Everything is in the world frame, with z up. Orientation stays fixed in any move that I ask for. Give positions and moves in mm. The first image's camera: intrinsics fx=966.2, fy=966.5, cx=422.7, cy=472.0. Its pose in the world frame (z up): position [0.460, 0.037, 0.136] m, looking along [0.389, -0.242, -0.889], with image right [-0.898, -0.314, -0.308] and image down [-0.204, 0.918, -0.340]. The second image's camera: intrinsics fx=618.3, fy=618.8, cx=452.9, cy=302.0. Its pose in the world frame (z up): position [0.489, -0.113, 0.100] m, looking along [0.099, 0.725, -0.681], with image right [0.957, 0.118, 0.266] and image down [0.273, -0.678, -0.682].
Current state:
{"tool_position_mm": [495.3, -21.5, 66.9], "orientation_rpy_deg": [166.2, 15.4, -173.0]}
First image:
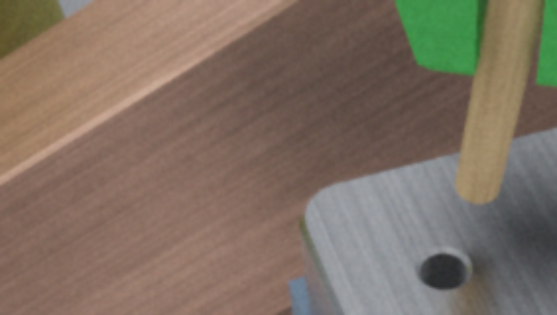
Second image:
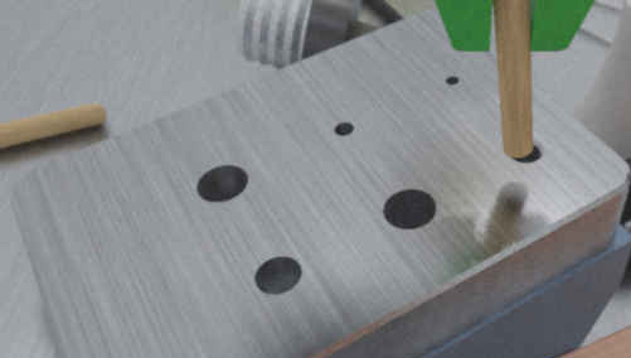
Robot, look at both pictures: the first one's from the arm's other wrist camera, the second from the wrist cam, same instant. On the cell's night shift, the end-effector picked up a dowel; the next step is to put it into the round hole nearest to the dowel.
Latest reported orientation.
[166.2, 15.4, -173.0]
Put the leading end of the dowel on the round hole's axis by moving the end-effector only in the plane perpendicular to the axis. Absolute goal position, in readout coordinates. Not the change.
[496.1, -14.9, 68.8]
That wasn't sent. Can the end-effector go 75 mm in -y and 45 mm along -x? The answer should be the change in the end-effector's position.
[-45.0, -75.0, 0.0]
